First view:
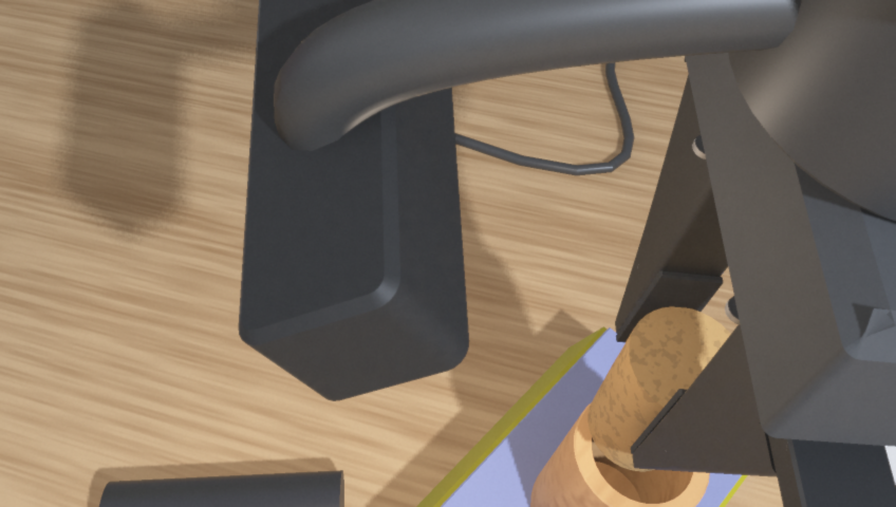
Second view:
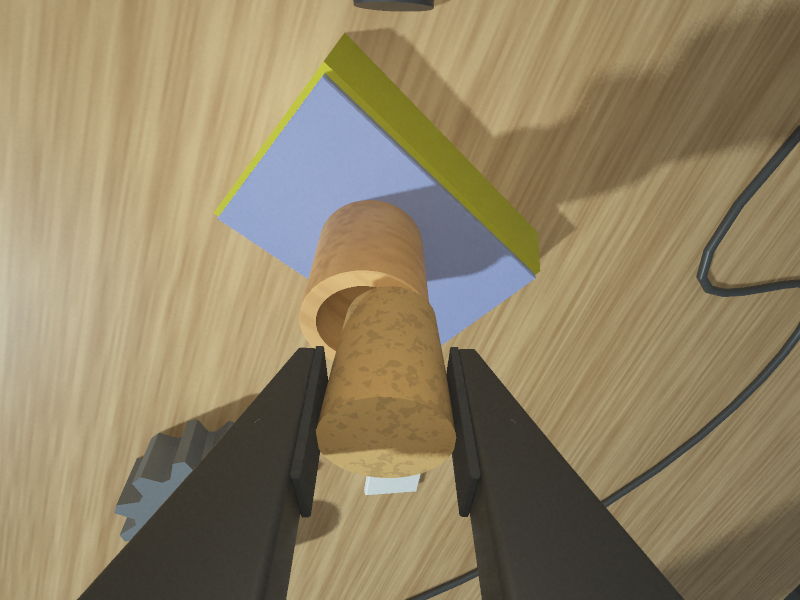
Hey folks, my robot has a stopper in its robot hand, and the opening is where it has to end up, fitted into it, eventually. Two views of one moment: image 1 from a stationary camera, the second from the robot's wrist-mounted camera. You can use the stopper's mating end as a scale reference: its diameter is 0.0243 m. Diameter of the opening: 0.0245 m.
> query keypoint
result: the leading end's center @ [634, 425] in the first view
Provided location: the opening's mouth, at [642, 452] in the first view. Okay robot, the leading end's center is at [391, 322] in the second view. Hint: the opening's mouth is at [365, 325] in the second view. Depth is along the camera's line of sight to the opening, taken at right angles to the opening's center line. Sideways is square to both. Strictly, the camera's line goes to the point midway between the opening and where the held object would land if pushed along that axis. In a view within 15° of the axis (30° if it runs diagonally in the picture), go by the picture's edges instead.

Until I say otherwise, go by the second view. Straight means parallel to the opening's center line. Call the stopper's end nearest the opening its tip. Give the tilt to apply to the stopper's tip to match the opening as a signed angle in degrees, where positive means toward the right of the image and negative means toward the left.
-2°

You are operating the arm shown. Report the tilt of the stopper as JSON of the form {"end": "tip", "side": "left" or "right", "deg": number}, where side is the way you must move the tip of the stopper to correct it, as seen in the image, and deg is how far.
{"end": "tip", "side": "left", "deg": 2}

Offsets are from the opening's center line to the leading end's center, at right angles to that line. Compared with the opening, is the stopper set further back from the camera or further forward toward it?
Further forward

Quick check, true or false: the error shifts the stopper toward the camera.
True

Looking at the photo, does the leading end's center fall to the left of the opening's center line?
No

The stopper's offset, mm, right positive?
6 mm
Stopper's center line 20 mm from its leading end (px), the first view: [665, 388]
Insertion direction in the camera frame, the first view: [-0.20, 0.56, 0.81]
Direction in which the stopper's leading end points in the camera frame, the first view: [-0.20, 0.53, 0.82]
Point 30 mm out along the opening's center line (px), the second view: [357, 431]
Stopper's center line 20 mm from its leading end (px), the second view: [388, 386]
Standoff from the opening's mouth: 0 mm
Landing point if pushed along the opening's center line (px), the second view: [391, 321]
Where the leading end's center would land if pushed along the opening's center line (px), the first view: [633, 426]

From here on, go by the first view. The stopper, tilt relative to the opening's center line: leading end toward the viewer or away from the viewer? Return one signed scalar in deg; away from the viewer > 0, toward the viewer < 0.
2

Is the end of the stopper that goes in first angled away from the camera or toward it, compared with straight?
away
